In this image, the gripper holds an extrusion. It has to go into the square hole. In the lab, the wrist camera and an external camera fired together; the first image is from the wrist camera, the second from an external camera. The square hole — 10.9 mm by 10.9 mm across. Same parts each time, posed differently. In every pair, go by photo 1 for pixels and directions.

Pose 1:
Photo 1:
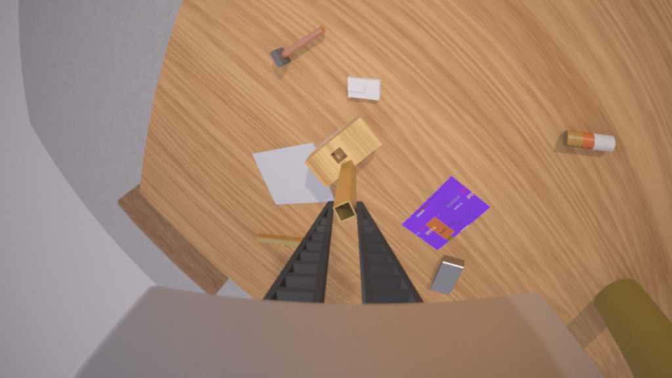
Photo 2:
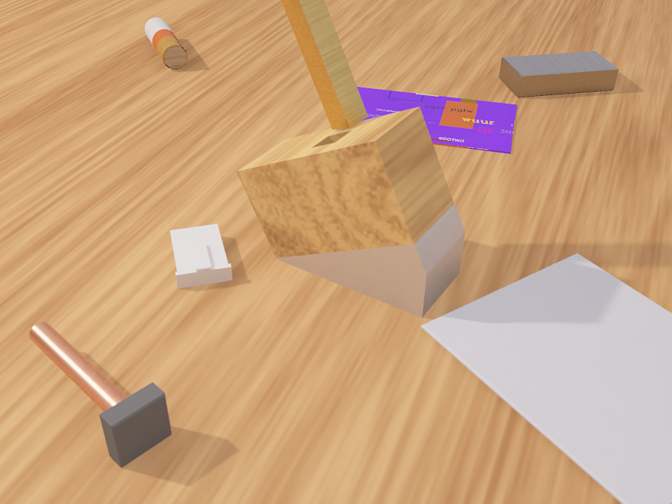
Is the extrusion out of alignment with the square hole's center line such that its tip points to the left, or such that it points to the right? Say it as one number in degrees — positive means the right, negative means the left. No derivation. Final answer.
+2

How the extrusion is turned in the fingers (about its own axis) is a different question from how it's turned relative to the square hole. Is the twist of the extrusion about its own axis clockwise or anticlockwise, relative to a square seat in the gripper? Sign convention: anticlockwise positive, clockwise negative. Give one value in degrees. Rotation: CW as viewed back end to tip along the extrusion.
+26

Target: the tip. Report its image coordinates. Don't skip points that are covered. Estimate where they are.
(348, 166)

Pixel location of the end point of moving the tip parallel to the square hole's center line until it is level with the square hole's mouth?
(348, 166)

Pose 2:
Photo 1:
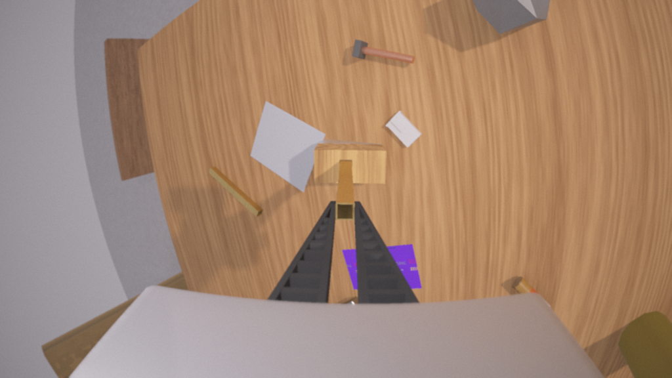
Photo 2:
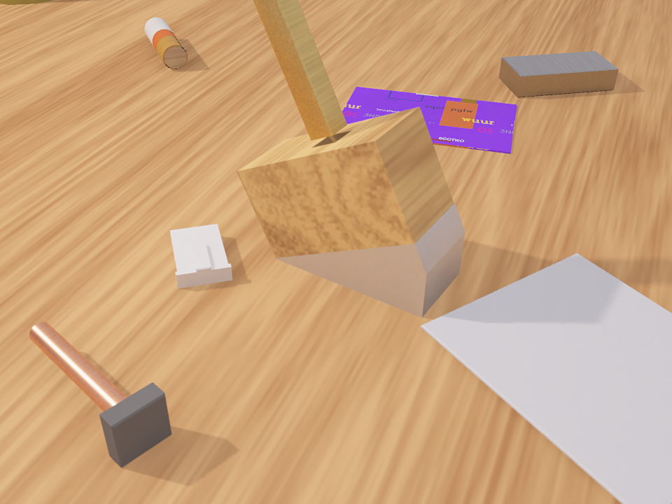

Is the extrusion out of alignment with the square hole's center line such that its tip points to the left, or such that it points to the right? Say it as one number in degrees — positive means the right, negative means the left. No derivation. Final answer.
0

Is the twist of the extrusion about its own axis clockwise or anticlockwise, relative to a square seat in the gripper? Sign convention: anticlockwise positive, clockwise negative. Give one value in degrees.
0

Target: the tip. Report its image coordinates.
(345, 166)

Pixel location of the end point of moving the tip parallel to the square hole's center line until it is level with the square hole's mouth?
(345, 165)

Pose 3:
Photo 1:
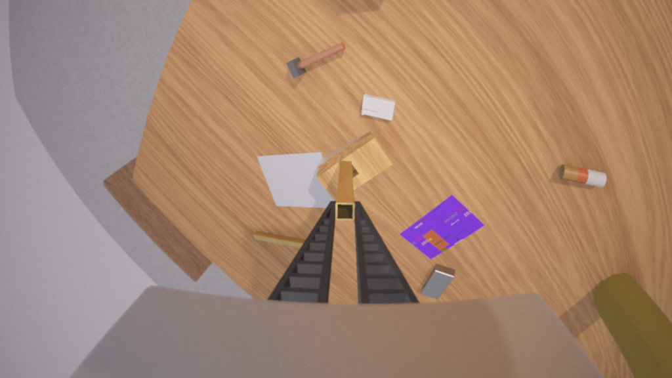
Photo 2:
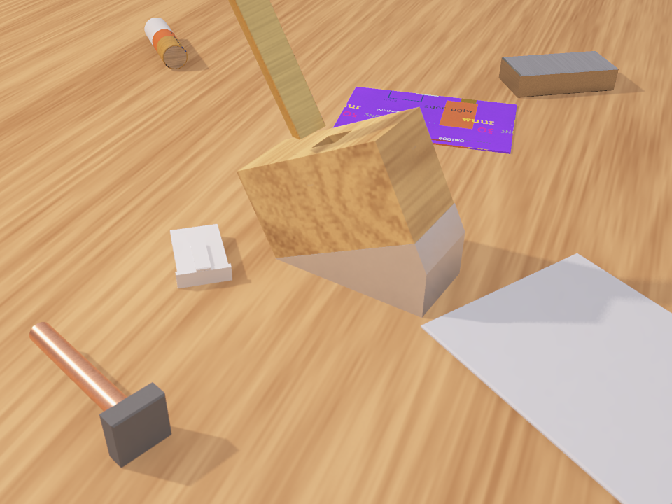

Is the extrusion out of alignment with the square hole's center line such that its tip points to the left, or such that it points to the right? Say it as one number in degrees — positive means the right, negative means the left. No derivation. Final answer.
+2

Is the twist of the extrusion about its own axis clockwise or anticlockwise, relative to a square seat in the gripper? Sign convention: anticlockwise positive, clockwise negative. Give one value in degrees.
0

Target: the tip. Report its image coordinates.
(345, 166)

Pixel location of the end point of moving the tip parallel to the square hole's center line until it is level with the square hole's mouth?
(345, 164)
